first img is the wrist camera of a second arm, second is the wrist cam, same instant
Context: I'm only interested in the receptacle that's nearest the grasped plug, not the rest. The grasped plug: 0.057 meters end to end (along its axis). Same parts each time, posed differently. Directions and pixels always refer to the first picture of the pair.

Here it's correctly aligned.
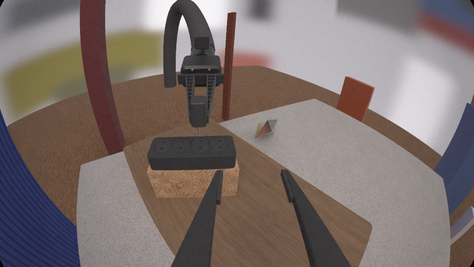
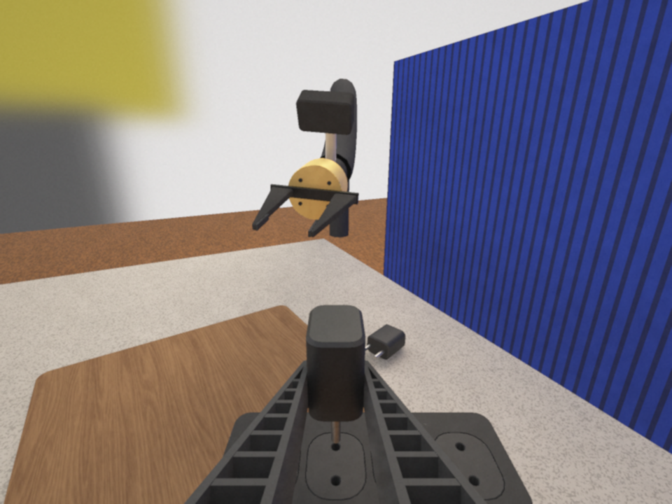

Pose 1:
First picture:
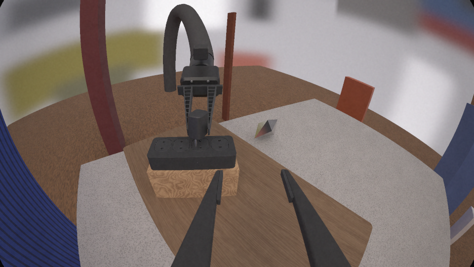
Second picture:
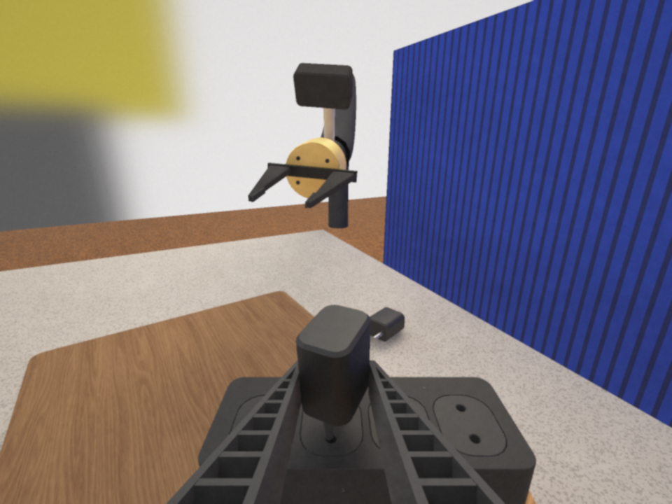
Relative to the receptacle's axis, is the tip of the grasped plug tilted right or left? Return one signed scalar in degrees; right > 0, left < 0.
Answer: -2
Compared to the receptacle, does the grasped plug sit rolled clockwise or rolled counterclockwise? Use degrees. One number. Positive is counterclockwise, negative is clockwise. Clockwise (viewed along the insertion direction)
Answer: -26
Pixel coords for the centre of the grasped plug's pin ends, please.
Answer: (198, 143)

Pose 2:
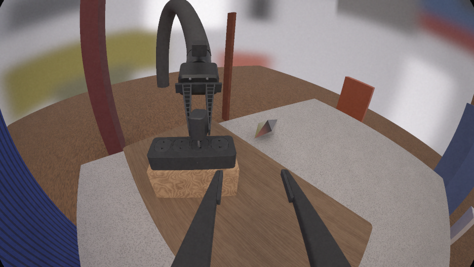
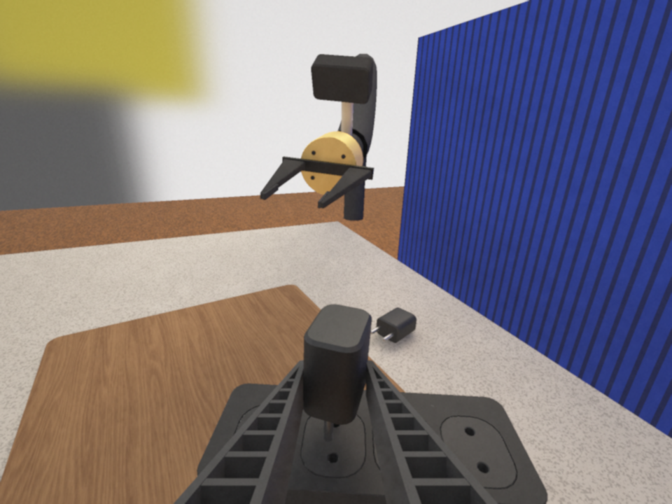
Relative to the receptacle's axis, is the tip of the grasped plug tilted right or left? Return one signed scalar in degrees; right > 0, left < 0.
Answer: 2
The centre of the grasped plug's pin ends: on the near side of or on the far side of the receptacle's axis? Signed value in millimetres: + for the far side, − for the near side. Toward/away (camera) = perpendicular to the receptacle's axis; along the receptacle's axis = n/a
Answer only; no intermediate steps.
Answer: -5
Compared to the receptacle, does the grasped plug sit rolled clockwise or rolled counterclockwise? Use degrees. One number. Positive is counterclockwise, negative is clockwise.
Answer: -13
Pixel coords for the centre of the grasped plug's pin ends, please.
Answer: (200, 143)

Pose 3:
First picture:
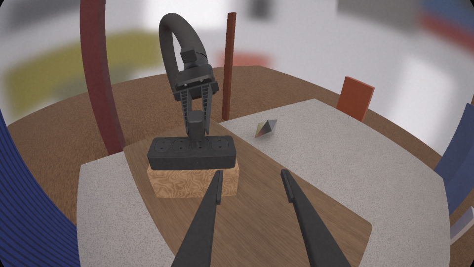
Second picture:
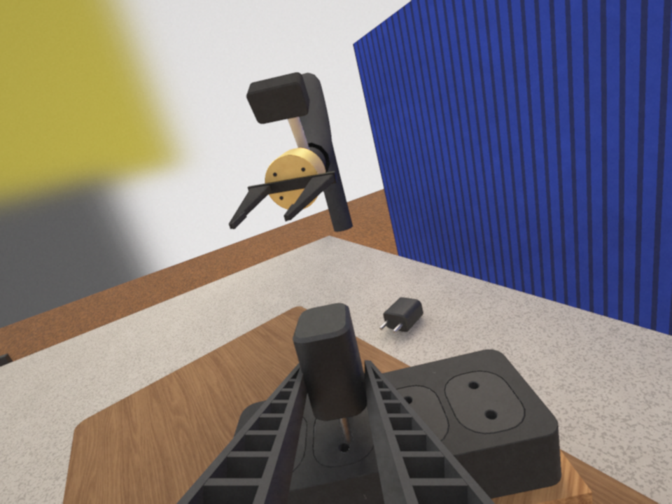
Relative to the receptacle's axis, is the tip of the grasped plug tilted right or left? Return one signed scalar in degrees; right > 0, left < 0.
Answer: 2
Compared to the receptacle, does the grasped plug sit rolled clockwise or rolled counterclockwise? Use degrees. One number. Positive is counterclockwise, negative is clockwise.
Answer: -1
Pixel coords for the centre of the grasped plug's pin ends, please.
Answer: (198, 143)
